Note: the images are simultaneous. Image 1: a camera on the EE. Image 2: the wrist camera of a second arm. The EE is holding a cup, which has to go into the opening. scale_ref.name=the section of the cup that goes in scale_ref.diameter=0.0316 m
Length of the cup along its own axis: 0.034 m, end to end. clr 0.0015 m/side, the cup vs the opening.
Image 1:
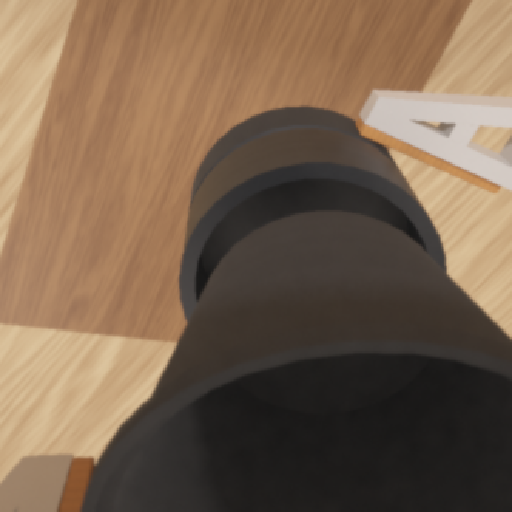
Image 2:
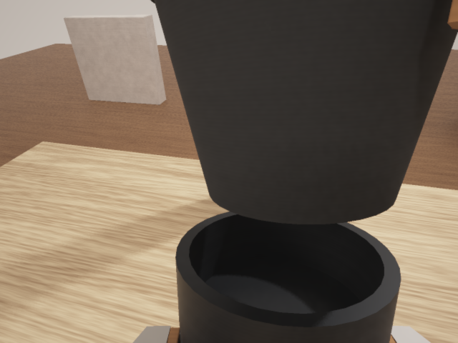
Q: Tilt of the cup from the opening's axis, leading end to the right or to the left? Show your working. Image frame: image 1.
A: Leading end at [323, 319]
20 mm back along its center line: [342, 443]
If it were straight, that would be at [349, 437]
The difference has a component of 7.2 px to the left
At about 9.97 px/mm, that's 7.2 / 9.97 = 0.7 mm
Its back end leans asin(0.7 / 20) = 2° that way, so its leading end points to the right
Answer: right
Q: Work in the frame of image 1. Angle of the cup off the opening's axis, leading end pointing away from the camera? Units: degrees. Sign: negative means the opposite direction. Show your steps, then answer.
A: If it were straight, the cup would be seen about 36° from end-on
It's seen about 37° from end-on
Its back end leans 37 - 36 = 1° further from the camera, so its leading end points nearer to the camera
Answer: -1
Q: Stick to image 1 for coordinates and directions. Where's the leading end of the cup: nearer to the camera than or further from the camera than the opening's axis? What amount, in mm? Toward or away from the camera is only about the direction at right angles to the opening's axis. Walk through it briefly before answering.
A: Image 1: leading end at [323, 319], opening at [312, 287]
Image 2: leading end at [296, 187], opening at [281, 247]
Let g be the gap along the axis, d the offset away from image 1's camera, and s the offset to the right in image 1
s ≈ 0.6 mm
In image 1 it looks 4.3 mm out along the axis: 0.54 g + 0.84 d = 4.3
In image 2 it looks 10.8 mm out along the axis: 0.87 g - 0.36 d - 0.33 s = 10.8
Solving: g = 11.7 mm, d = -2.4 mm
Answer: 2.4 mm nearer
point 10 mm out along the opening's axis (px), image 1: [320, 328]
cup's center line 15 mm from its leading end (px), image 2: [298, 101]
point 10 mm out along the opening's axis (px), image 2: [284, 197]
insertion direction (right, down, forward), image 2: [0.00, 0.96, 0.28]
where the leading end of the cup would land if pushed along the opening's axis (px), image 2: [292, 244]
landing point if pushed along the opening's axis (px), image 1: [313, 272]
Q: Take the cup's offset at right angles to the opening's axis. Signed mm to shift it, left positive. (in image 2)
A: 2.0 mm
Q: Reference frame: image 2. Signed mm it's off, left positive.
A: -2.0 mm
